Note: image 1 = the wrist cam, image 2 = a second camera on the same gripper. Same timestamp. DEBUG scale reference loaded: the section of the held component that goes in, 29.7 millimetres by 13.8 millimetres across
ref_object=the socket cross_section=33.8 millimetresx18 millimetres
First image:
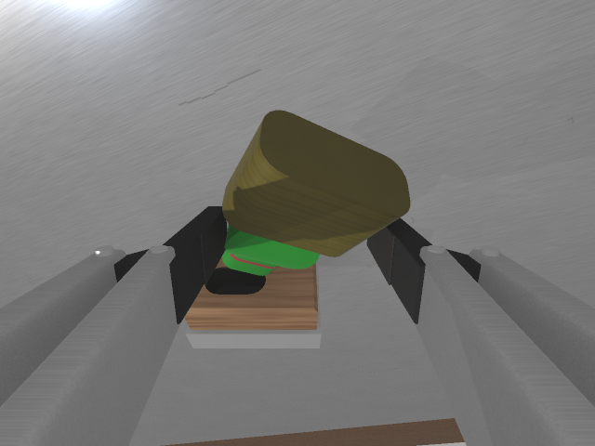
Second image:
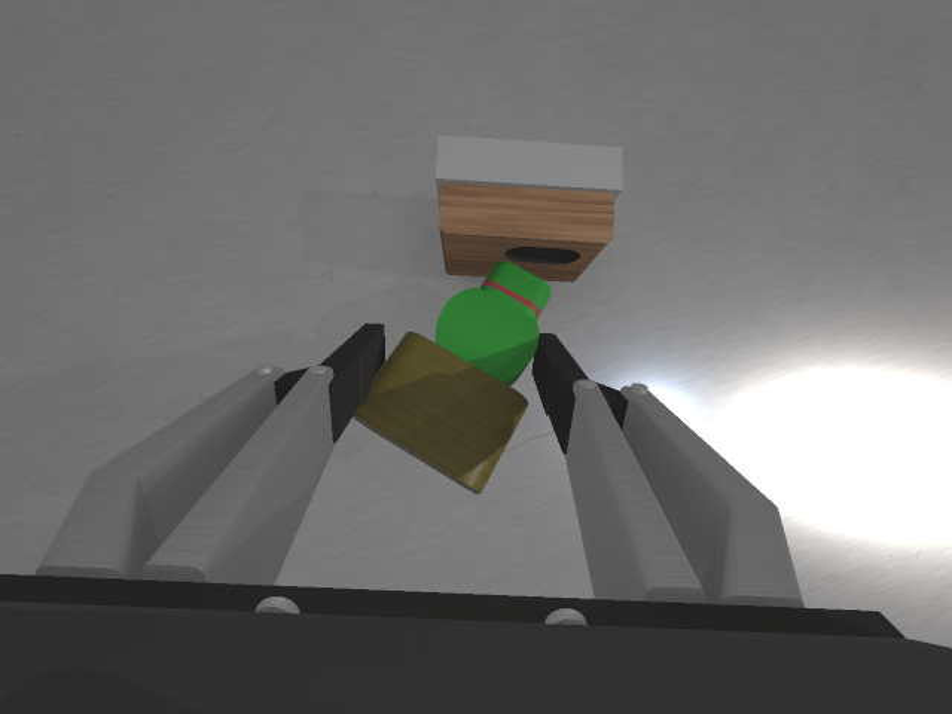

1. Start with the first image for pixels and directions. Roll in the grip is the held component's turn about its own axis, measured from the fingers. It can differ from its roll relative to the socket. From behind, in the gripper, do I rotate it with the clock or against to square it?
against

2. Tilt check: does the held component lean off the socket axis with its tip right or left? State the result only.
left

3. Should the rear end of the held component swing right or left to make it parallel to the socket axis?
left

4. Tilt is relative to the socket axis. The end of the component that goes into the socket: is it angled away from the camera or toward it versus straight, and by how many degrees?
Away from the camera, 22°

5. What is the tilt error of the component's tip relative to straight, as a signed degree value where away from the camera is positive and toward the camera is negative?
+22°

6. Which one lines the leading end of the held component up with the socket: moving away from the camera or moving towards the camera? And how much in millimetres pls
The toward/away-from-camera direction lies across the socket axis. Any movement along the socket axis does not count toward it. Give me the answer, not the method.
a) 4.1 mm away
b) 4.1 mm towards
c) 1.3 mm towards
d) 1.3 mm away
b

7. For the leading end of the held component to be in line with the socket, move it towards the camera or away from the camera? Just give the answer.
towards

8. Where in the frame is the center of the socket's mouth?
[235, 280]

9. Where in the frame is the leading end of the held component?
[247, 261]

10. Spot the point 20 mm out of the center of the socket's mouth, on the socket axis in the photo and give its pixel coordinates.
[230, 258]

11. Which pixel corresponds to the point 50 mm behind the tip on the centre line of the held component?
[287, 220]

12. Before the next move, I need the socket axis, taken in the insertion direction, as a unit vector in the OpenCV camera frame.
[0.00, 0.70, 0.72]

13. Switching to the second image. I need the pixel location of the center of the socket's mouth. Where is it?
[542, 255]

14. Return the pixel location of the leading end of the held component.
[523, 279]

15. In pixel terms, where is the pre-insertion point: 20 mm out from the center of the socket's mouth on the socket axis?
[540, 299]

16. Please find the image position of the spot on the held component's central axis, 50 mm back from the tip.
[469, 366]

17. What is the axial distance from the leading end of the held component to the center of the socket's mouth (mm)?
9.1 mm

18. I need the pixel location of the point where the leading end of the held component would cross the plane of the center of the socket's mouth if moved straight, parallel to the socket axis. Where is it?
[524, 260]

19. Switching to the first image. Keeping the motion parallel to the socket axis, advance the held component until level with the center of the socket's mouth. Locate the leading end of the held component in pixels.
[249, 270]
